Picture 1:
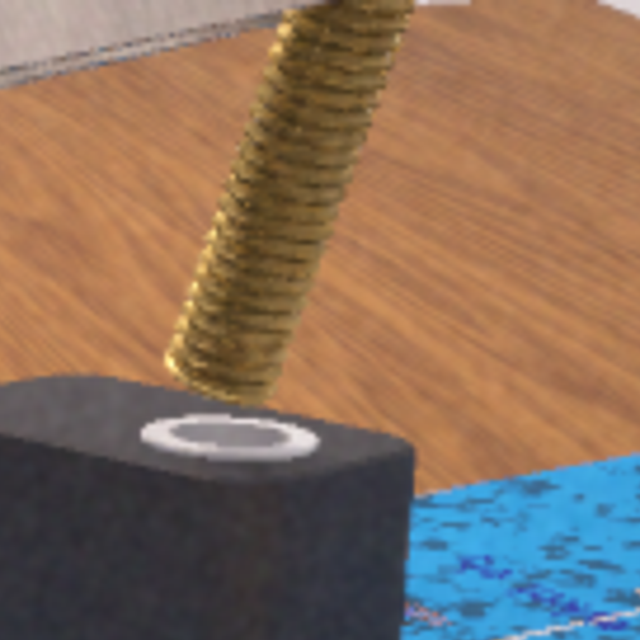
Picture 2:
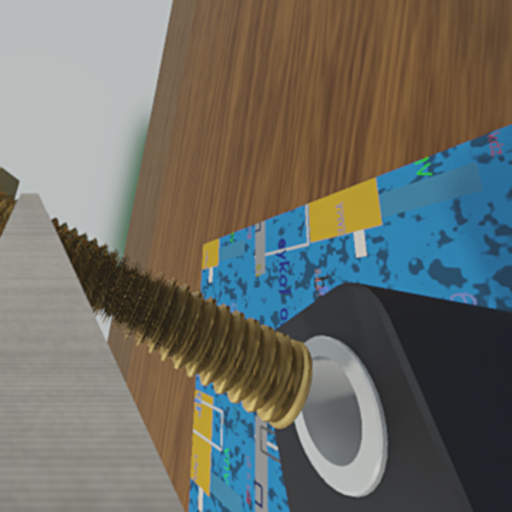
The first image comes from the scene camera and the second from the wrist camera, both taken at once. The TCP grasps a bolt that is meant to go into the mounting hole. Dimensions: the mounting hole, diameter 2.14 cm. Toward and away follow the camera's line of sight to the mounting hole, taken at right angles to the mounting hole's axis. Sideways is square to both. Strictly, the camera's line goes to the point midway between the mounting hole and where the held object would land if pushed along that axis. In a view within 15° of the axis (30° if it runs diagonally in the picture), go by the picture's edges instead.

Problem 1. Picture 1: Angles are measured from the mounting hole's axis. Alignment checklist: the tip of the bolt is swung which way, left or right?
left
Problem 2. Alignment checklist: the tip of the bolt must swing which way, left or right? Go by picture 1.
right
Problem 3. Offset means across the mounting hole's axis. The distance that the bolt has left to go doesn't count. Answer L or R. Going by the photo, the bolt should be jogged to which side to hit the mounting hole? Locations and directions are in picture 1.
R
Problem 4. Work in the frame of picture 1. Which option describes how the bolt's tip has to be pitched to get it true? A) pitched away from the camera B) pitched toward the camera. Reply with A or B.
B
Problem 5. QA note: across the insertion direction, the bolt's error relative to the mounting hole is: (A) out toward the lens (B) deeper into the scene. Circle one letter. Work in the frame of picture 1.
A
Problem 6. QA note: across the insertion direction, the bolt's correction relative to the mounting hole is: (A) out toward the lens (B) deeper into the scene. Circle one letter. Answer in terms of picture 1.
B
